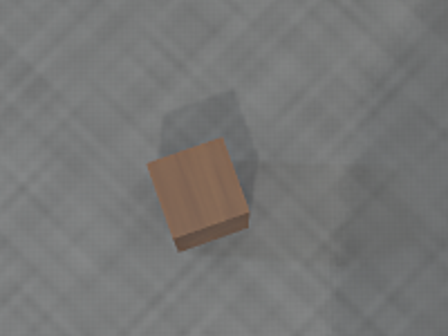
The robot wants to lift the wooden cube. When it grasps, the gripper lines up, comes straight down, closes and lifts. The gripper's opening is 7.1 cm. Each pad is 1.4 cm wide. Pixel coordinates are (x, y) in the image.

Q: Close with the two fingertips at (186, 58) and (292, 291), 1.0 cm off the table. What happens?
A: It's held firmly, and lifts cleanly.
